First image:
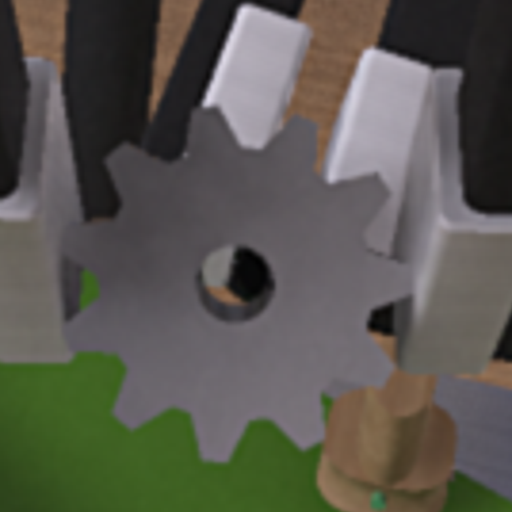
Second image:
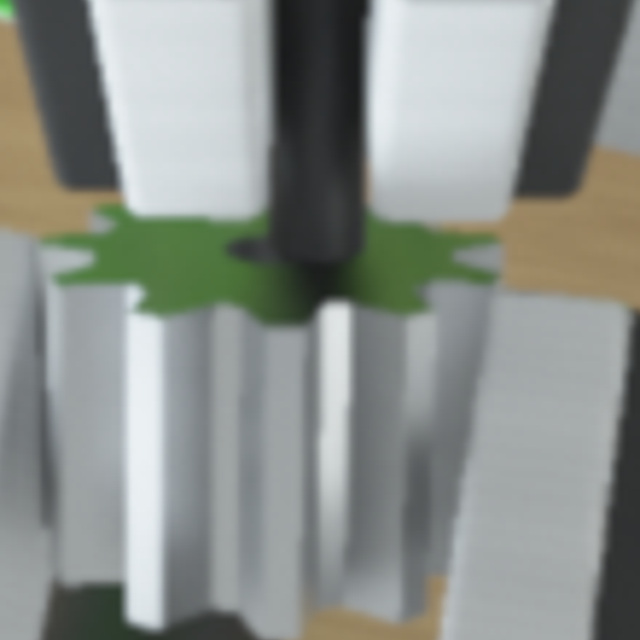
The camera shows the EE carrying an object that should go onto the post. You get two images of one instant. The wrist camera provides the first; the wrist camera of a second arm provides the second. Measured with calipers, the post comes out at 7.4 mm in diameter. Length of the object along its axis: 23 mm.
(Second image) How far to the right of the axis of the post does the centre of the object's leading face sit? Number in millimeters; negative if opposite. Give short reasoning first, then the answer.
Leading end at [273, 249], post at [317, 252]
Gap along the axis ≈ 0.2 mm
Pushed straight on, it lands at [273, 247]
Its miss has a component of 43.6 px to the left
Scale that way ≈ 13.18 px/mm
Offset = 43.6 / 13.18 = 3.3 mm
=> -3.3

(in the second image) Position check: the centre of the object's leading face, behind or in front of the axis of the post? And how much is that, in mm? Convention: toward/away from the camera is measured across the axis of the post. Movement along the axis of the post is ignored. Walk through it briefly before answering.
Leading end at [273, 249], post at [317, 252]
Gap along the axis ≈ 0.2 mm
Pushed straight on, it lands at [273, 247]
Its miss has a component of 4.3 px away from the viewer
Scale that way ≈ 4.03 px/mm
Offset = 4.3 / 4.03 = 1.1 mm
=> 1.1 mm behind

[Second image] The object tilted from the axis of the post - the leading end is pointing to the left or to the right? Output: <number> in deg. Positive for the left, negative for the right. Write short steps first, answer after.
Leading end at [273, 249]
20 mm back along its center line: [270, 494]
If it were straight, that would be at [270, 494]
The difference has a component of 0.0 px to the left
At about 12.8 px/mm, that's 0.0 / 12.8 = 0.0 mm
Its tail end leans asin(0.0 / 20) = 0° that way
=> 0

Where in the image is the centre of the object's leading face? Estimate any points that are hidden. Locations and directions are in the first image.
[236, 271]

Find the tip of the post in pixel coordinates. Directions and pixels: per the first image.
[266, 272]

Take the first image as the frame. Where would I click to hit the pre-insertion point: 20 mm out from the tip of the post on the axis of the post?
[269, 283]

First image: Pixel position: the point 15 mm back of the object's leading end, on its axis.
[235, 279]

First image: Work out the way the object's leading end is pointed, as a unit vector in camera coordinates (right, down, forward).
[0.01, -0.05, 1.00]

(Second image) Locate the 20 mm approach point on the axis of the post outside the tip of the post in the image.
[312, 498]

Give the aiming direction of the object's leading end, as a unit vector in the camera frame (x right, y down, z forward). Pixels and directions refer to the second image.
[0.02, -0.98, -0.21]

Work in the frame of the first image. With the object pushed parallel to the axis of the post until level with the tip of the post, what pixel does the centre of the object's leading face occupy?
[236, 271]
